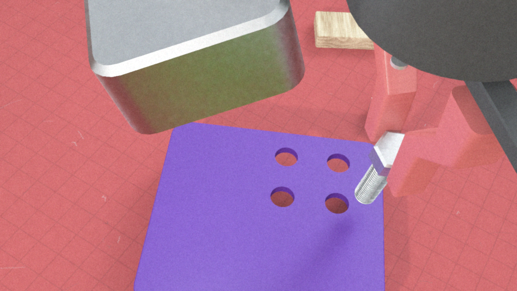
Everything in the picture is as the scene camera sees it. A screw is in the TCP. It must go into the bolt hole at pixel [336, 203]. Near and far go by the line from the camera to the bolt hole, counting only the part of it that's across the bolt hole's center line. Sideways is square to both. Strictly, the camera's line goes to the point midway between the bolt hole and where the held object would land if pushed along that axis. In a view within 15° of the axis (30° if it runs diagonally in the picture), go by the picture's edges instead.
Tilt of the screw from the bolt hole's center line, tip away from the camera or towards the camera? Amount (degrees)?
9 degrees away

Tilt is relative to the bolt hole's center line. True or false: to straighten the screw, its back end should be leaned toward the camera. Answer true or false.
false

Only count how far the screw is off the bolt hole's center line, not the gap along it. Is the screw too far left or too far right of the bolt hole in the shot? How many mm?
Right, 10.7 mm

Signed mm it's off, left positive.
-10.7 mm

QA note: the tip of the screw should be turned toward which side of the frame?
Right

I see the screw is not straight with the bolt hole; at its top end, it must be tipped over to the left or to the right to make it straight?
It must be tipped to the left.

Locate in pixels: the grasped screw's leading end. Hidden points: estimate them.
[364, 194]

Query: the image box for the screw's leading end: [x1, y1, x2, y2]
[354, 184, 375, 204]

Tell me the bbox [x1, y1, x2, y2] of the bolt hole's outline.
[324, 192, 348, 213]

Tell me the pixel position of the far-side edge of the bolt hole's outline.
[340, 193]

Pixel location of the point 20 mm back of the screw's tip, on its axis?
[377, 177]

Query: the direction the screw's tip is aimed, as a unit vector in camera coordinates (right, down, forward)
[-0.11, 0.43, 0.90]

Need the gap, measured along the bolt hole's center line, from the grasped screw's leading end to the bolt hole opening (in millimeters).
10.4

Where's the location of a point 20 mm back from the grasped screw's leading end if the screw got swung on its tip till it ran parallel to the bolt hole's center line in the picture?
[373, 169]

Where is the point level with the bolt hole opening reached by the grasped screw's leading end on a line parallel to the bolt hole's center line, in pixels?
[360, 206]
